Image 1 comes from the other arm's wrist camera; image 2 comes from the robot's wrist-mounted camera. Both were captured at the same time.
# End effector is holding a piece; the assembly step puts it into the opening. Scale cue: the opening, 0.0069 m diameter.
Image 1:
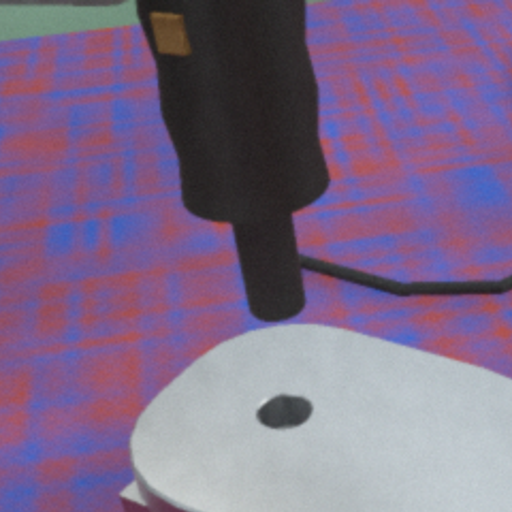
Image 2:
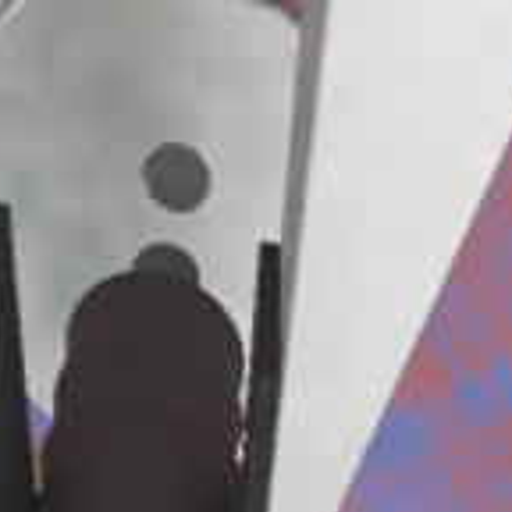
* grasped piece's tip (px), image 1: (277, 307)
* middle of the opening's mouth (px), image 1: (284, 411)
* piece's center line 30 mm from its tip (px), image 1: (227, 31)
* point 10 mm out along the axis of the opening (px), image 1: (274, 345)
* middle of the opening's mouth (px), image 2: (176, 179)
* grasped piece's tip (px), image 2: (166, 275)
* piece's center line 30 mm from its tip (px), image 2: (144, 462)
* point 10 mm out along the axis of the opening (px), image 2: (171, 229)
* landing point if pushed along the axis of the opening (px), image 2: (175, 193)
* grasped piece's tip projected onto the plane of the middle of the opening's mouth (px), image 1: (293, 414)
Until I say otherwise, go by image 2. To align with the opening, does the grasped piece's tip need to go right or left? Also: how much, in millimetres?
0 mm
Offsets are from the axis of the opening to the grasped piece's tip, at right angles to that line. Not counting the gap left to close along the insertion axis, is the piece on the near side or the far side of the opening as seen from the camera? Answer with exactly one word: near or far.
far
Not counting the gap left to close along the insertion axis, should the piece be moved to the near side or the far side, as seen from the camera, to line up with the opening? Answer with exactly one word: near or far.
near
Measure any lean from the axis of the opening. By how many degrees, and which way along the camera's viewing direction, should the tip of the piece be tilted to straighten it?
2° toward the camera
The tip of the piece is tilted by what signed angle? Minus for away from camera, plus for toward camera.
-2°
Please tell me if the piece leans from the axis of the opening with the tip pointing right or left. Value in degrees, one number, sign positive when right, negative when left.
0
